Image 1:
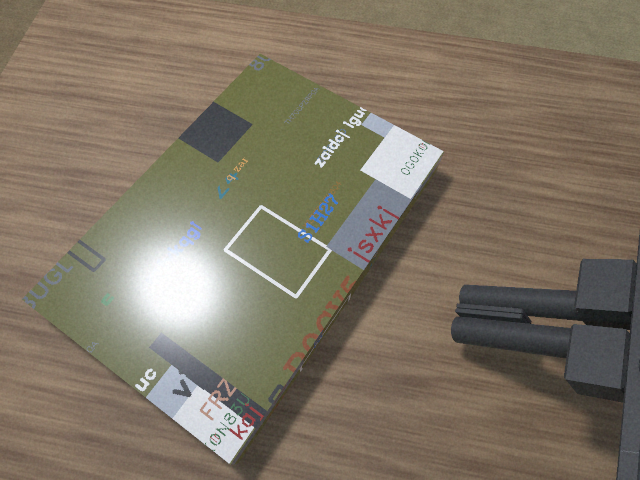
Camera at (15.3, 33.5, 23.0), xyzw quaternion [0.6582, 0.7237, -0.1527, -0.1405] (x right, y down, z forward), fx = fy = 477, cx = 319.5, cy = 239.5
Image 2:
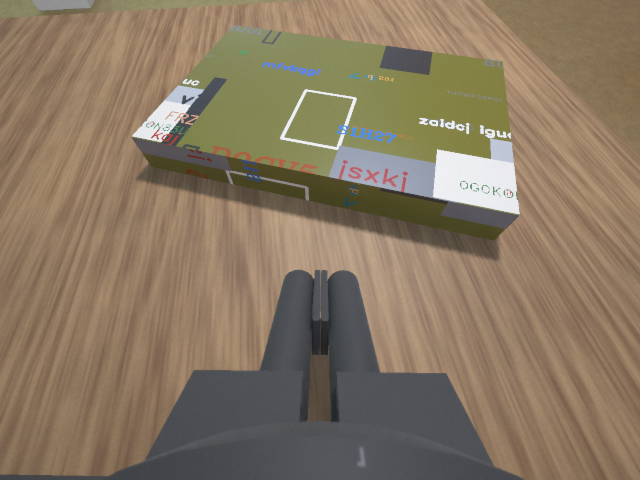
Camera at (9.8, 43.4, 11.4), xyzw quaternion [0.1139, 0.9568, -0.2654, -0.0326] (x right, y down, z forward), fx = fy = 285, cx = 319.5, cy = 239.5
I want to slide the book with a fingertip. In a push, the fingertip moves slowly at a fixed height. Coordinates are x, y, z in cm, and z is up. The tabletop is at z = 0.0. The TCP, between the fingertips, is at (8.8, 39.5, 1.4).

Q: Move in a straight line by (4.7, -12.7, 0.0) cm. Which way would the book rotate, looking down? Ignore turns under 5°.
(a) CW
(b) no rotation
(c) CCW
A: a
